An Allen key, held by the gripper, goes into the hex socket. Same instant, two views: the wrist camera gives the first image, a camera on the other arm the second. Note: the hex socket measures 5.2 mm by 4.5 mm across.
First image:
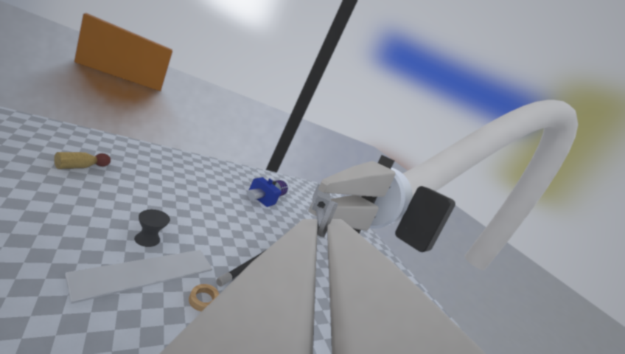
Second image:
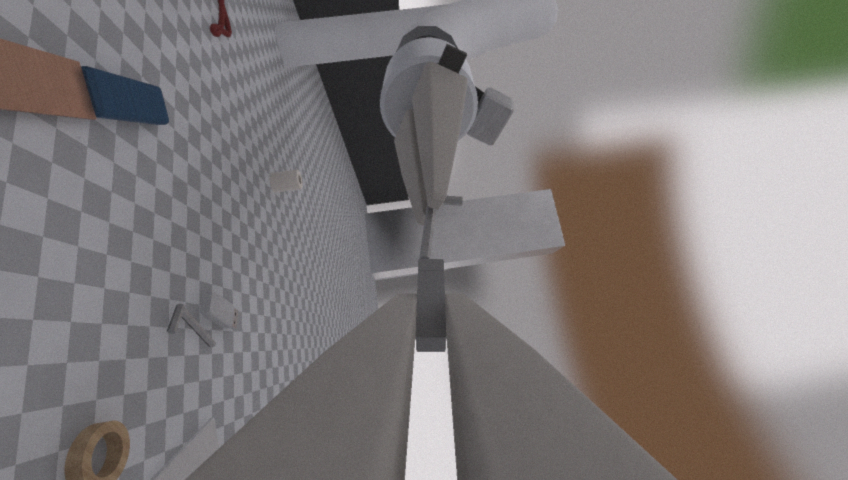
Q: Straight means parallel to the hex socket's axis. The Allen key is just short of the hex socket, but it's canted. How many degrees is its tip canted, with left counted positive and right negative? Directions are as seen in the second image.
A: +4°
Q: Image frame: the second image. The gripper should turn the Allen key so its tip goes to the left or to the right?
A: So the tip goes to the right.
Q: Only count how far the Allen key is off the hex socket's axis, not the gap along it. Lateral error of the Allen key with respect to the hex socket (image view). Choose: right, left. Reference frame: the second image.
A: Left
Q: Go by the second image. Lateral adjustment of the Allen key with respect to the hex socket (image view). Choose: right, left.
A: Right
